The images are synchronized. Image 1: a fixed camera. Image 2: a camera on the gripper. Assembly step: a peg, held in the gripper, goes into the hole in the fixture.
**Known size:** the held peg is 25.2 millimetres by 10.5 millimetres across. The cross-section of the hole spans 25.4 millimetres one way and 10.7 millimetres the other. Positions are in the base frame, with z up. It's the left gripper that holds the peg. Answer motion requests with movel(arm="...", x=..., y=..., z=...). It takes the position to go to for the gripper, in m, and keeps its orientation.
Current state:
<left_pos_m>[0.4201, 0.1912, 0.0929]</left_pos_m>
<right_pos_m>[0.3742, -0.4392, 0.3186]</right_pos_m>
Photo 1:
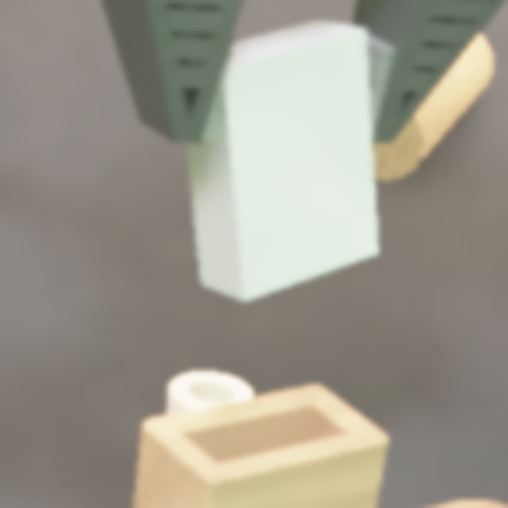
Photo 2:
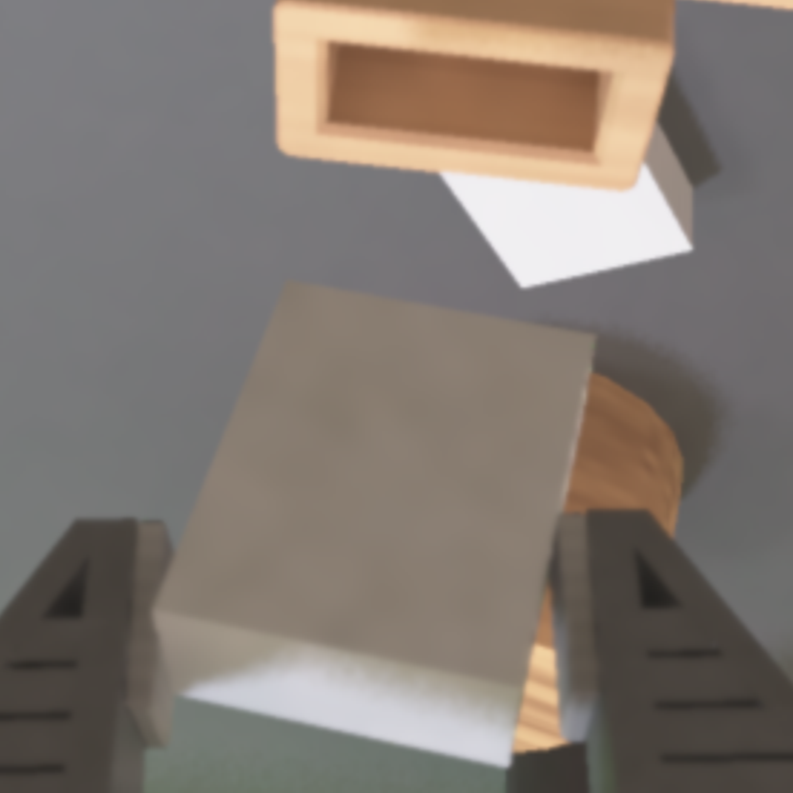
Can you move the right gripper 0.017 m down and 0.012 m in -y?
movel(arm="right", x=0.3742, y=-0.4512, z=0.3016)

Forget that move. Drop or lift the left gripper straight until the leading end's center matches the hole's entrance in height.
movel(arm="left", x=0.4201, y=0.1912, z=0.0657)
